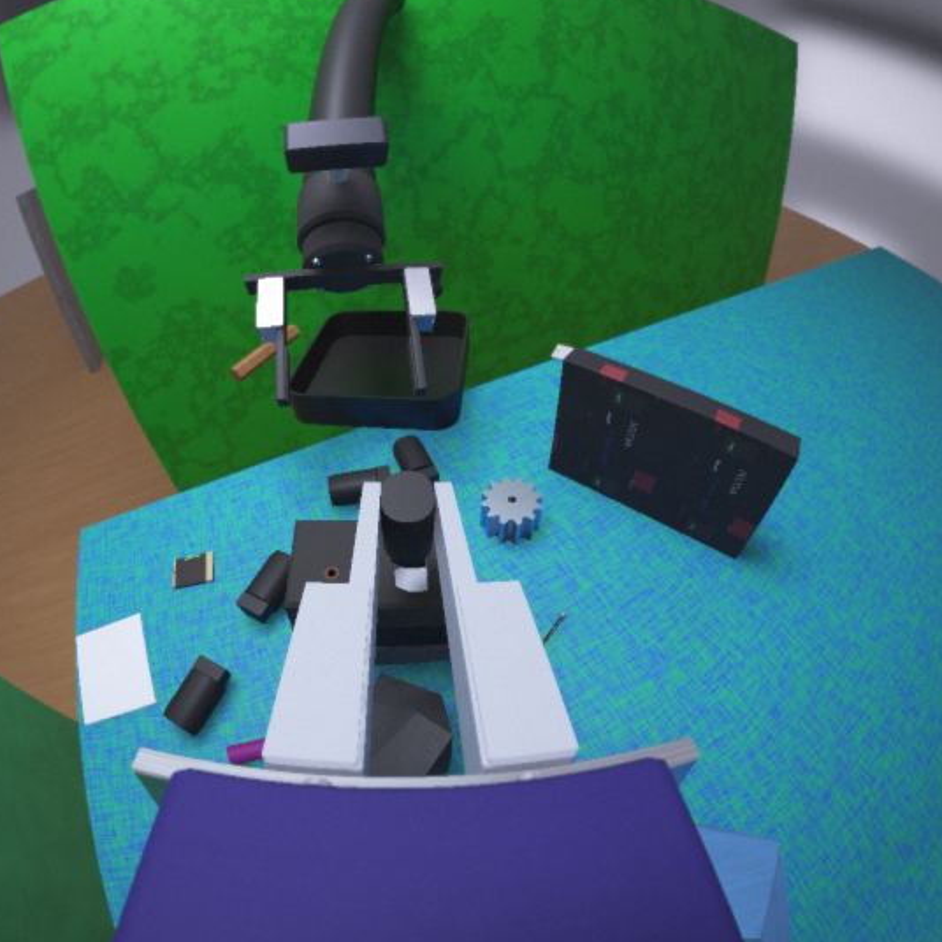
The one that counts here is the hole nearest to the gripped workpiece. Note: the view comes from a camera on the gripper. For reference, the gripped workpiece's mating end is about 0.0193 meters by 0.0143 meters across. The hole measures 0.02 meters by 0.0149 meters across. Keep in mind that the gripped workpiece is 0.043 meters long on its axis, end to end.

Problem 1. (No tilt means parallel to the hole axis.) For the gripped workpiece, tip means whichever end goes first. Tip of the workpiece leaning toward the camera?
No
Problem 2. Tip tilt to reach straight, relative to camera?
10° toward the camera.
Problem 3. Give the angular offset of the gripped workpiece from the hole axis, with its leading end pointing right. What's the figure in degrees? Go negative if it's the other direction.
1
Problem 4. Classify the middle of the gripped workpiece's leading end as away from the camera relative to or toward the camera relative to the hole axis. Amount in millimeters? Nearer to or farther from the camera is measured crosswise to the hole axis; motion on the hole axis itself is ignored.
Away, 1.3 mm
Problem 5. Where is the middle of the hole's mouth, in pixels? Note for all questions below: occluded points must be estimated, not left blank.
(411,572)
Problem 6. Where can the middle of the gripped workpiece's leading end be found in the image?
(408,547)
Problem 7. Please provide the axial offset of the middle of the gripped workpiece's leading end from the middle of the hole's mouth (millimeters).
18.0 mm
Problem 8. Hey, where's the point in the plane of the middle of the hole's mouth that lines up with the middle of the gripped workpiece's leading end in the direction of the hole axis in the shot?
(407,569)
